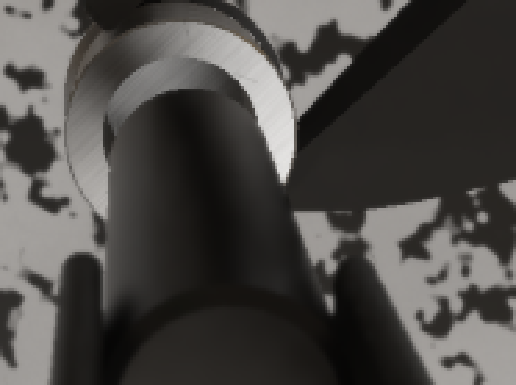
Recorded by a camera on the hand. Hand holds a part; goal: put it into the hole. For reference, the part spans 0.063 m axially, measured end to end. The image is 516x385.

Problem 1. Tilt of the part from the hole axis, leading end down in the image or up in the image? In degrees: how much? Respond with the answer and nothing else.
up, 5°

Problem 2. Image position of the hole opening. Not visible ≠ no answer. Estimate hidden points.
(180, 135)

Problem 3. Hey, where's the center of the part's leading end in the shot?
(189, 164)

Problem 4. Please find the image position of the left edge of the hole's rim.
(102, 135)

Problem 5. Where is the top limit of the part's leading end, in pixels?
(190, 96)

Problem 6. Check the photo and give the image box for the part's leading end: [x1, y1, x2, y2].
[120, 96, 258, 230]

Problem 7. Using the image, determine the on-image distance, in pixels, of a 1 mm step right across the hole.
8.0

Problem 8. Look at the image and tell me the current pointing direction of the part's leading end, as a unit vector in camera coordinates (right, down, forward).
[-0.01, -0.17, 0.99]

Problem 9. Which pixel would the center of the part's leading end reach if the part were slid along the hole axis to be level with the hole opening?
(183, 132)

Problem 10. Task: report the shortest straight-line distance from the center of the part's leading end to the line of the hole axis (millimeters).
0.5 mm
